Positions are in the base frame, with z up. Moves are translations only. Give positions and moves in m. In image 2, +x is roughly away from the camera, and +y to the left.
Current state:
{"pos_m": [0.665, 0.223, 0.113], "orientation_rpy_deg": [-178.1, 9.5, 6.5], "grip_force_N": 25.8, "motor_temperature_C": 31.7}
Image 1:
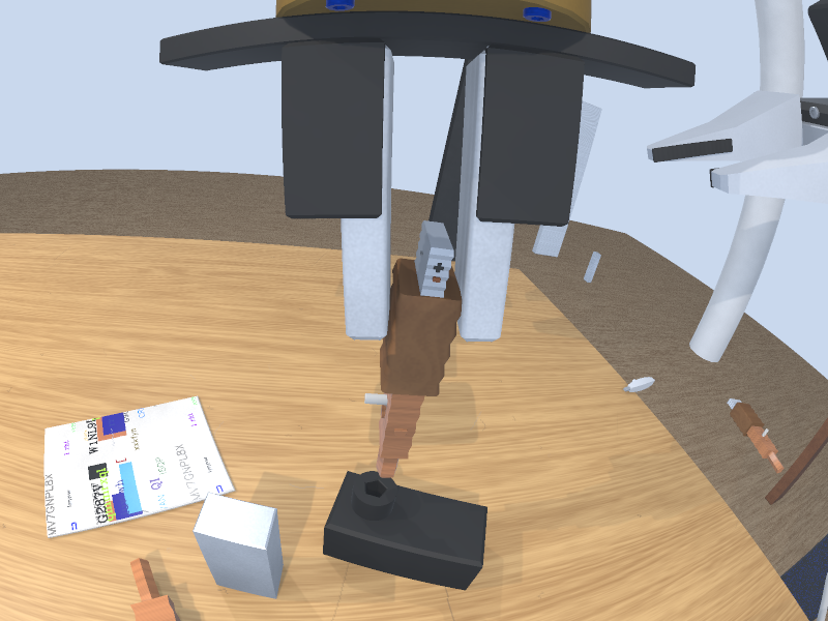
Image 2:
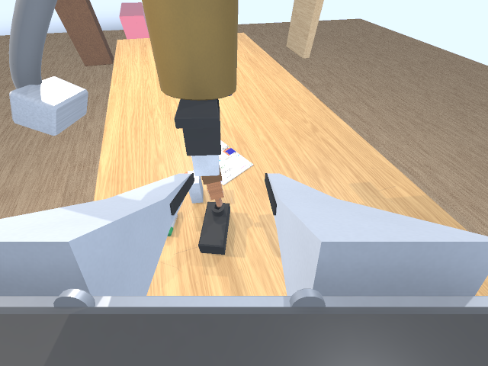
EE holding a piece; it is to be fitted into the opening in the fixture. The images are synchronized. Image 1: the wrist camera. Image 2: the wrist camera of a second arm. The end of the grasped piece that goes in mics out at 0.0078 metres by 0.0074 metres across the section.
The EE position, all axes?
[0.665, 0.223, 0.113]
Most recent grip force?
25.8 N
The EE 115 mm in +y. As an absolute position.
[0.665, 0.338, 0.113]
